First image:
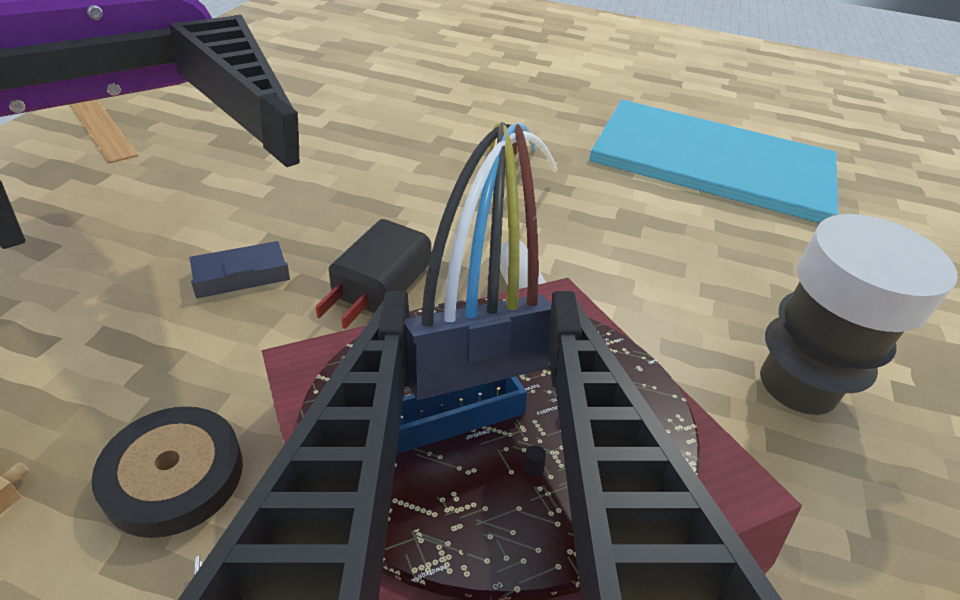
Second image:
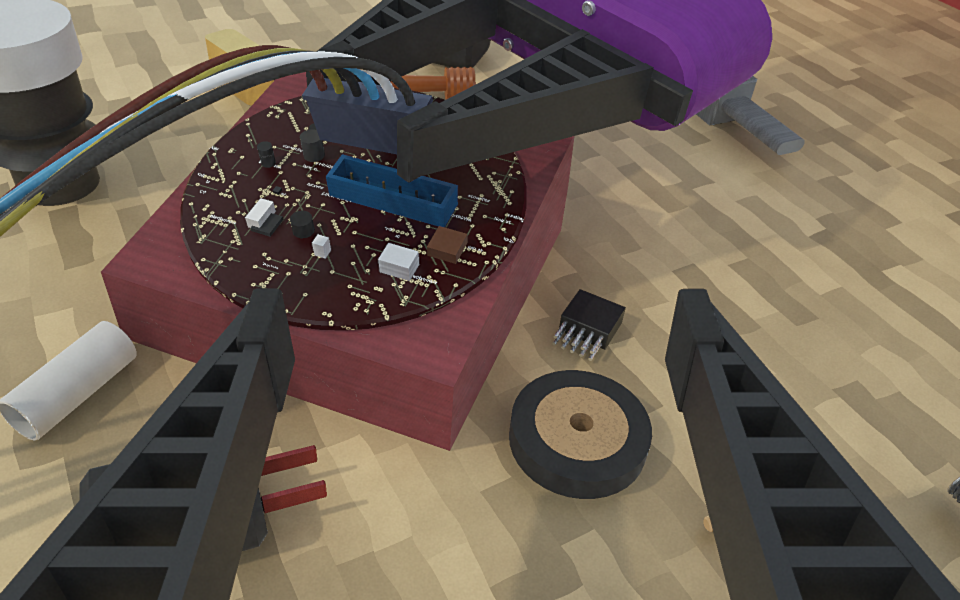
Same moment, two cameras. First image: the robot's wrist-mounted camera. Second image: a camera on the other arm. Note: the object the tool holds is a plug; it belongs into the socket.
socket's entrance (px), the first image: (451, 398)
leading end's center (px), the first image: (478, 376)
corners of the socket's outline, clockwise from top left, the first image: (380, 407), (506, 371), (519, 389), (389, 428)
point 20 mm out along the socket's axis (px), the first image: (450, 343)
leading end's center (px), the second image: (378, 141)
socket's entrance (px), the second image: (391, 180)
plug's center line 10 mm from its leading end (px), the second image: (372, 118)
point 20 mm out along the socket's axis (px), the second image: (386, 132)
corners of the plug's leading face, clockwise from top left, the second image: (331, 123), (438, 142), (428, 161), (320, 140)
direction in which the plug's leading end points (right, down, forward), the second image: [0.10, 0.57, 0.81]
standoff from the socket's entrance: 10.7 mm
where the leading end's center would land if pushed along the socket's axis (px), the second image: (381, 166)
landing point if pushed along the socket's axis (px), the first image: (478, 404)

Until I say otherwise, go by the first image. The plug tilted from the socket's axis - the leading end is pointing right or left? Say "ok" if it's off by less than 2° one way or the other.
ok

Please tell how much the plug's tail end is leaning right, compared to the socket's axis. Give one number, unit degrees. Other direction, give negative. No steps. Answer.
1

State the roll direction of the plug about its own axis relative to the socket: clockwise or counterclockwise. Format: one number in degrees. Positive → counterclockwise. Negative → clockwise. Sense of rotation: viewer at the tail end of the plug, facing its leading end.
1

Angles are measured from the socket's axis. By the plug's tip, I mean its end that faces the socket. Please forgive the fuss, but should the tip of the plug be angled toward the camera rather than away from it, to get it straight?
No

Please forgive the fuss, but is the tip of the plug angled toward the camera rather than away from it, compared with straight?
Yes

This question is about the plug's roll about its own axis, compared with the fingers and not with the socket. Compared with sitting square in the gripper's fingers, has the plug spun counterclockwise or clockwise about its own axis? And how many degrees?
25° counterclockwise

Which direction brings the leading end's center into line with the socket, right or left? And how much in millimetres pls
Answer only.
7.6 mm left

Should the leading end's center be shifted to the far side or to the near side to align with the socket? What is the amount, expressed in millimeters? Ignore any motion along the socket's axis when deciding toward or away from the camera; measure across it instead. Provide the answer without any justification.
2.5 mm to the far side

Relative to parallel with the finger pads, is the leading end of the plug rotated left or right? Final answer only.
left

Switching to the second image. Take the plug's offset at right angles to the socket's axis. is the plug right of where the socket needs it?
no

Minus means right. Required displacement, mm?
-2.7 mm
